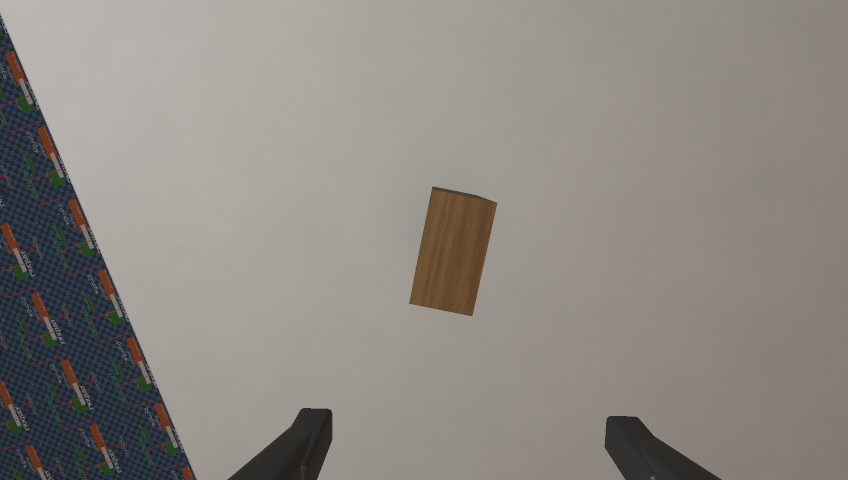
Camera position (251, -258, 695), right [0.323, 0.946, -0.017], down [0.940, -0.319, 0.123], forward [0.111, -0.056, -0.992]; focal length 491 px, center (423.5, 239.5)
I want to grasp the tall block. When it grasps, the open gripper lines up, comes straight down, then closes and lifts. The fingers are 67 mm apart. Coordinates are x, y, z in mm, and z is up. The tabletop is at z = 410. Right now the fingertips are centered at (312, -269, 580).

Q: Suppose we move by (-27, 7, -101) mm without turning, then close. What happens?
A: It's held firmly, and lifts cleanly.
